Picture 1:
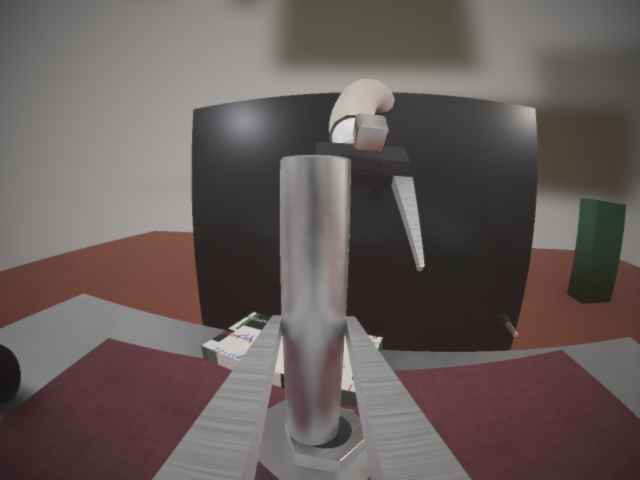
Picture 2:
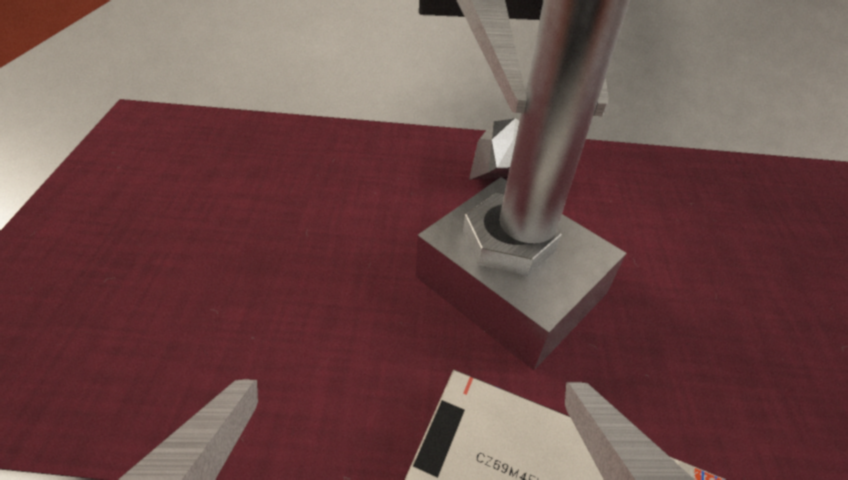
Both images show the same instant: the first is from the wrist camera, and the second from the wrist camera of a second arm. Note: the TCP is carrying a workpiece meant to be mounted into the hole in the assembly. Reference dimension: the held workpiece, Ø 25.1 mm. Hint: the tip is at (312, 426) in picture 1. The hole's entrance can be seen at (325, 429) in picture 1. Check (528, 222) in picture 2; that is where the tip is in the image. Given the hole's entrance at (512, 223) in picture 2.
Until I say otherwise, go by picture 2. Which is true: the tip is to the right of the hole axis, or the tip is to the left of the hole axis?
right
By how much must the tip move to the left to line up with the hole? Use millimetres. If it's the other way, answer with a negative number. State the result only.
6.3
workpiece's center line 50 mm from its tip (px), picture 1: (313, 344)
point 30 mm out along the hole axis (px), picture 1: (327, 385)
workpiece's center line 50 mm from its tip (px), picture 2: (553, 125)
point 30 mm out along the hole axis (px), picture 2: (525, 170)
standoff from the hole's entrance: 1.7 mm
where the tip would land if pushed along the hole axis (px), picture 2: (527, 225)
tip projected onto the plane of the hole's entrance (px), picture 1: (312, 428)
